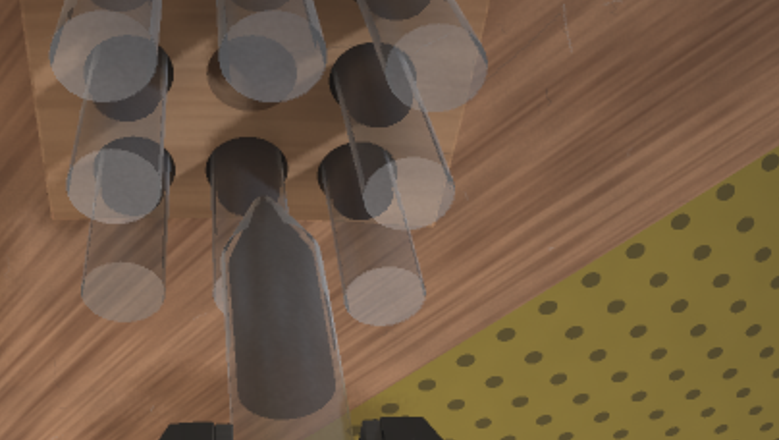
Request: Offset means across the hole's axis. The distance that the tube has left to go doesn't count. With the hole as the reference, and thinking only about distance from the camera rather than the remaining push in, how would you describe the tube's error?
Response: Further from the camera than the target

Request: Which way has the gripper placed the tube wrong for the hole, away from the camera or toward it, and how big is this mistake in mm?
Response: Away from the camera, 3 mm.
